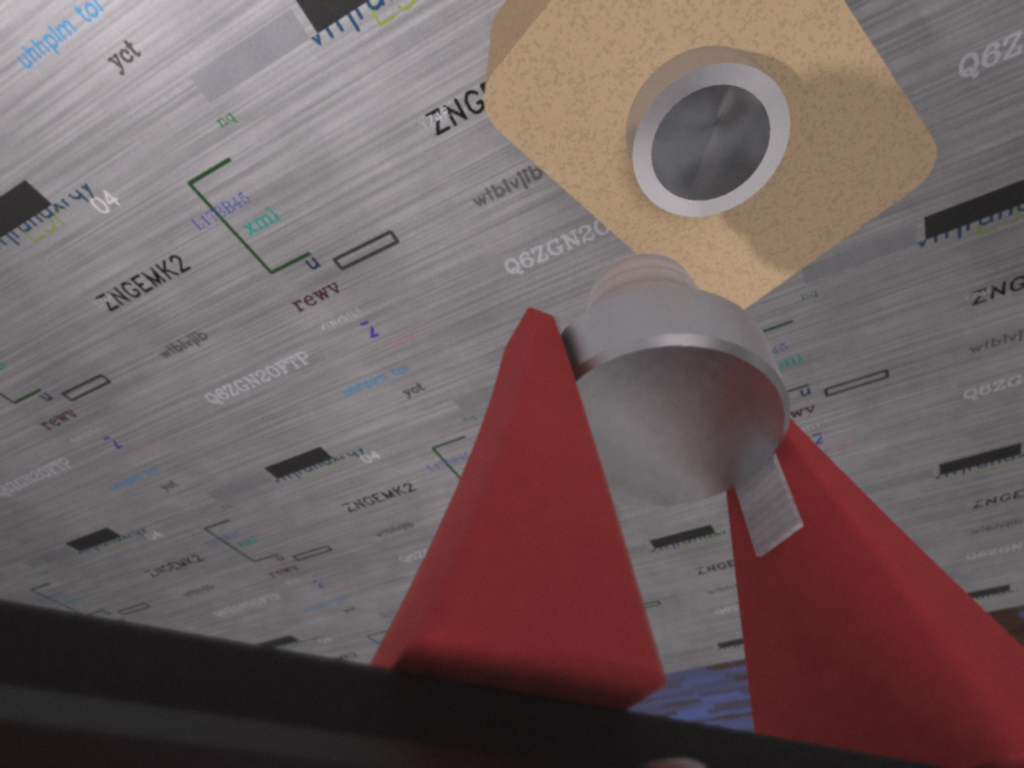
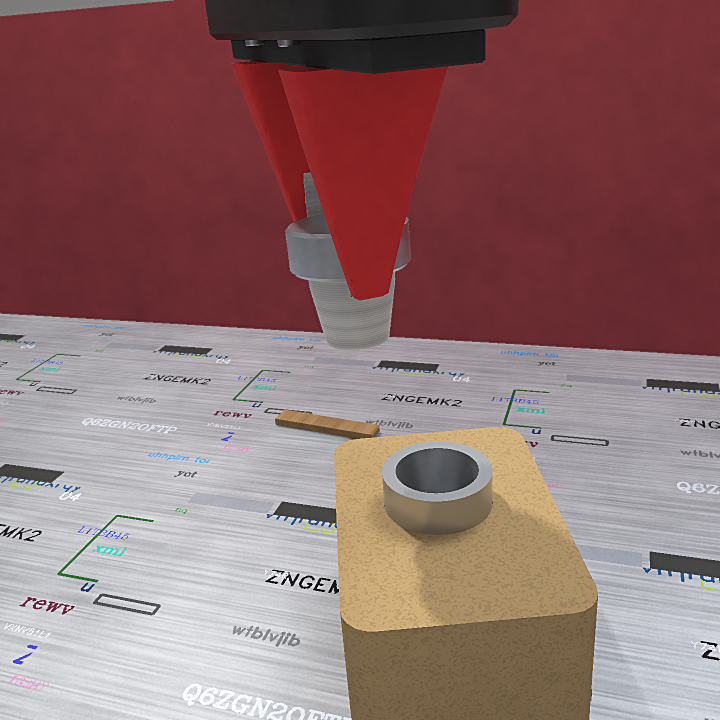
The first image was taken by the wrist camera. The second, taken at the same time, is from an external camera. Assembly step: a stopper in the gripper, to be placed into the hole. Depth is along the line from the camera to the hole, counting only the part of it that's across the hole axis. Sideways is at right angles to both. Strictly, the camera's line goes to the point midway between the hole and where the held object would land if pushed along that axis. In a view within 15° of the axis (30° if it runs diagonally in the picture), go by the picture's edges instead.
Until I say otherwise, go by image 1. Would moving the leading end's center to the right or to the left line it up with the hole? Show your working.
Leading end at [641, 297], hole at [709, 146]
Gap along the axis ≈ 41.7 mm
Pushed straight in, it lands at [614, 190]
Its miss has a component of 105.2 px to the left
Scale that way ≈ 4.78 px/mm
Offset = 105.2 / 4.78 = 22.0 mm
Answer: Right
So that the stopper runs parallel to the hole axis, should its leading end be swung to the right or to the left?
Left
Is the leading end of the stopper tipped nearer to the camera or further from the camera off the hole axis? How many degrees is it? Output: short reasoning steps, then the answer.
If it were straight, the stopper would be seen about 37° from end-on
It's seen about 34° from end-on
Its rear end leans 37 - 34 = 3° nearer to the camera, so its leading end points further from the camera
Answer: 3 degrees further
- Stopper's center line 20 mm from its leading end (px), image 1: [653, 370]
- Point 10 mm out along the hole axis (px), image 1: [720, 166]
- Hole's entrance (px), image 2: [436, 469]
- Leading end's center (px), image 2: [357, 338]
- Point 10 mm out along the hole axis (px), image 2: [435, 440]
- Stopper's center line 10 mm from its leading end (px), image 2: [354, 305]
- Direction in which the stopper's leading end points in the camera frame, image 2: [0.09, 0.93, 0.36]
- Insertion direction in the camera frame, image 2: [0.07, 0.91, 0.41]
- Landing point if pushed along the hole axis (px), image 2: [367, 462]
